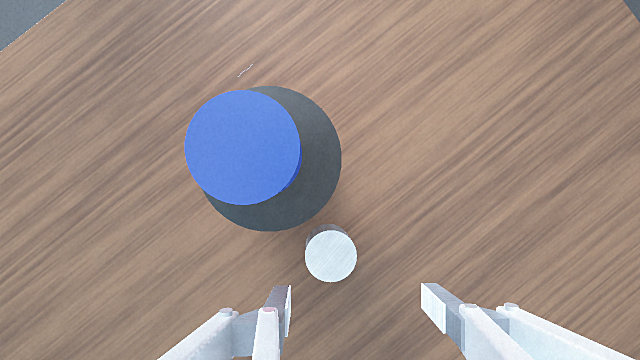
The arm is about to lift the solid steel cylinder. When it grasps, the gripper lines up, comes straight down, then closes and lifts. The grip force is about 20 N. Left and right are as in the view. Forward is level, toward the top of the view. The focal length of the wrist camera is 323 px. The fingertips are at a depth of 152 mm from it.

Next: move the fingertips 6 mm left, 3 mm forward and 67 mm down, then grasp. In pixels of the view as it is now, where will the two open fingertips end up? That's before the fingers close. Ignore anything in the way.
(287, 256) and (377, 255)

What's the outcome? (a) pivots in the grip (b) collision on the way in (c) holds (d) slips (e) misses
e
